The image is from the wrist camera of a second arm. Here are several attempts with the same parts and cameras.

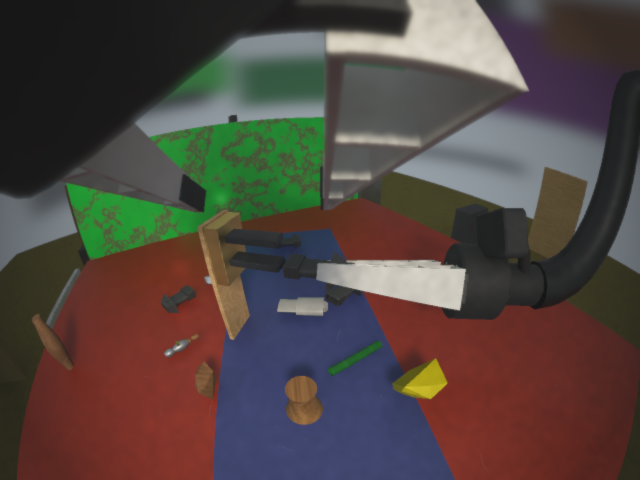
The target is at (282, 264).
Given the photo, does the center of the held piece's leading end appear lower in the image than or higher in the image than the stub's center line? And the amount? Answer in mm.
0 mm
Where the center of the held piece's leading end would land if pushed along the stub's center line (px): (282, 264)
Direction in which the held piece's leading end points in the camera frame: [-0.98, -0.08, 0.20]
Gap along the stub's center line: 6 mm

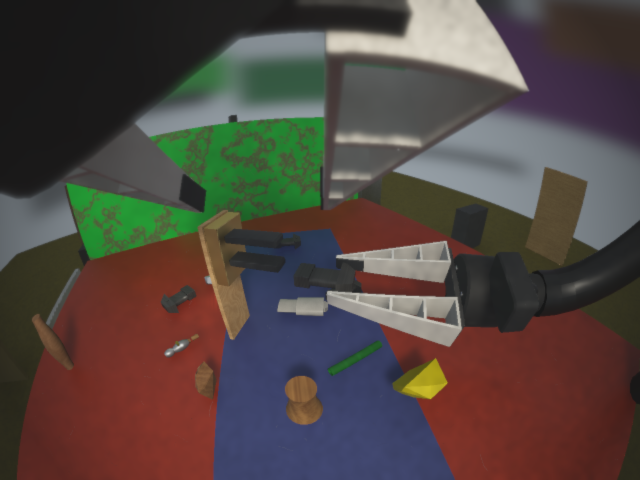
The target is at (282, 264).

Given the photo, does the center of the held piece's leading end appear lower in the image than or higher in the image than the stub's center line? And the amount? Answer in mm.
8 mm lower
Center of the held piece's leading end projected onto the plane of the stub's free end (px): (284, 272)
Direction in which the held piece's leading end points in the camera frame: [-0.97, -0.09, 0.21]
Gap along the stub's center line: 15 mm

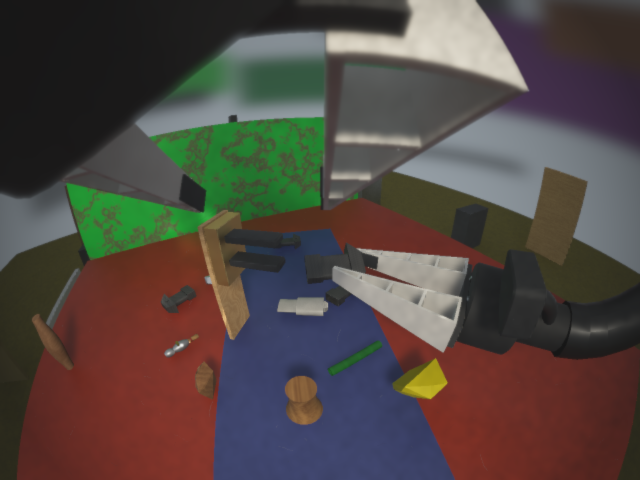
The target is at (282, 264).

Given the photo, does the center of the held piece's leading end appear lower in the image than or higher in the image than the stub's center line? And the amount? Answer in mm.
2 mm lower
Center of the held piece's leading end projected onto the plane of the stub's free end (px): (282, 266)
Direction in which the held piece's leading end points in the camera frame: [-0.99, 0.09, -0.12]
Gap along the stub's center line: 26 mm

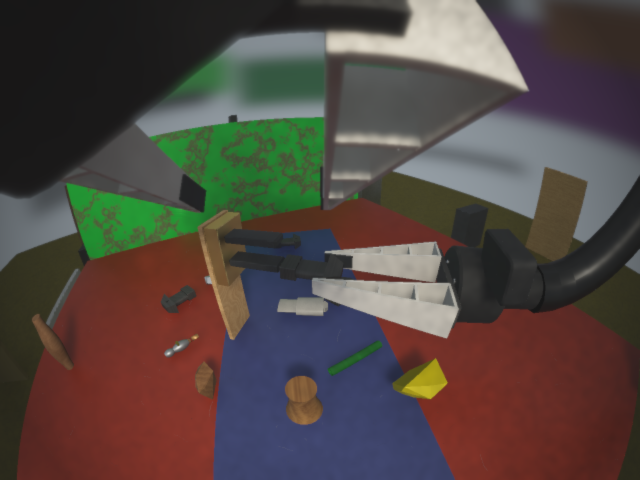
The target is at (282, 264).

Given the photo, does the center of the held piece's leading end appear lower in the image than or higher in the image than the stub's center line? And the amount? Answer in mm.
1 mm lower
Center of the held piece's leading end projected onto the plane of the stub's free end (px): (281, 265)
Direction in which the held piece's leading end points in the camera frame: [-0.98, -0.11, 0.17]
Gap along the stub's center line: 3 mm

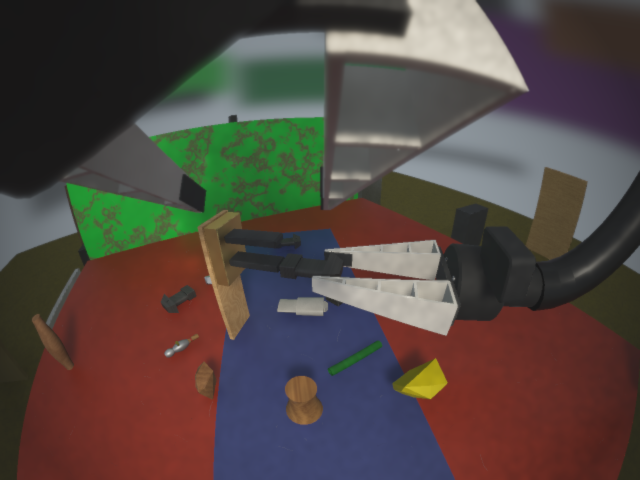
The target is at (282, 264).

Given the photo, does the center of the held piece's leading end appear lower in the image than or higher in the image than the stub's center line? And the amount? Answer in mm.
0 mm
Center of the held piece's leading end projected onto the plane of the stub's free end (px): (282, 264)
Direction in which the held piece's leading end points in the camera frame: [-0.97, -0.09, 0.21]
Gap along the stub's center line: 2 mm

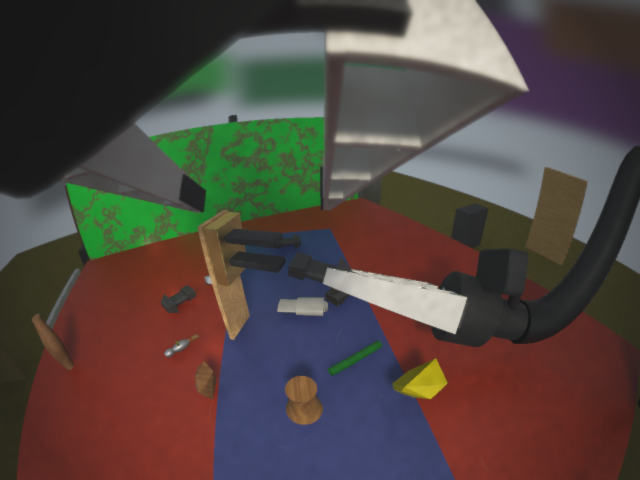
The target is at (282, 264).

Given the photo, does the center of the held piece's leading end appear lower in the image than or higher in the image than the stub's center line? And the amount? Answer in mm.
3 mm higher
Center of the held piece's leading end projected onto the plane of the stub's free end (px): (282, 262)
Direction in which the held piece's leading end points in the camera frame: [-0.96, -0.27, 0.12]
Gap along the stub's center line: 11 mm
